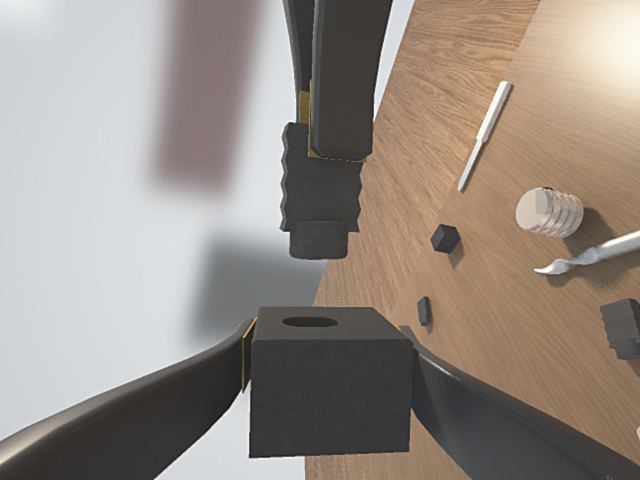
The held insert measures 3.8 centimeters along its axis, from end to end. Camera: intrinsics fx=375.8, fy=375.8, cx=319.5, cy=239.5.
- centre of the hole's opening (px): (311, 321)
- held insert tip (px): (318, 256)
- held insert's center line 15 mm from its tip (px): (320, 206)
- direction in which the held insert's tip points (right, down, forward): [-0.04, 0.99, 0.14]
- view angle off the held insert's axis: 80°
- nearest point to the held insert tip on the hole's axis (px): (313, 253)
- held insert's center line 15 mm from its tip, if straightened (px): (319, 206)
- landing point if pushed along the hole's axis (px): (316, 329)
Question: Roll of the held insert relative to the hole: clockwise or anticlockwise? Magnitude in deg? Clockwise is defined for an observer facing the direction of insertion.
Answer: anticlockwise, 9°
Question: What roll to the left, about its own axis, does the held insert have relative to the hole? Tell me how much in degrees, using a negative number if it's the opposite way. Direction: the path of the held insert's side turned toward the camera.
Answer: -9
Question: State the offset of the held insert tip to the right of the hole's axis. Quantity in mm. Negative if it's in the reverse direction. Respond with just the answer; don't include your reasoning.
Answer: 1.6
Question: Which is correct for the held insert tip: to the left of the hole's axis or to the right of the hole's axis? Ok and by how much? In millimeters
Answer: right, 1.6 mm
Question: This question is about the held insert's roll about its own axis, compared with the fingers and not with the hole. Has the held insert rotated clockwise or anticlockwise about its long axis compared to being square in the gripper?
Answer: clockwise
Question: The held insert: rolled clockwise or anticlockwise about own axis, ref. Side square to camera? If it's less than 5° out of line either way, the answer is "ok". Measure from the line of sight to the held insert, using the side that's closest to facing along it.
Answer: anticlockwise
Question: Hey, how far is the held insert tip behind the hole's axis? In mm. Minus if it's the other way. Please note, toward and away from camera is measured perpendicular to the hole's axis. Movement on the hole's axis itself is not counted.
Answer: -9.4
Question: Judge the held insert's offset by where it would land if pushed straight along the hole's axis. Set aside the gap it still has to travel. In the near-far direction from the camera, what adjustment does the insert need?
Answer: Move it farther from the camera.
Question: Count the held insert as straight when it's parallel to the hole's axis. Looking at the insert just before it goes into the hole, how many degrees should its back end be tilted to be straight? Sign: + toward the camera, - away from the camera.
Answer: -6°
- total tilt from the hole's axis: 6°
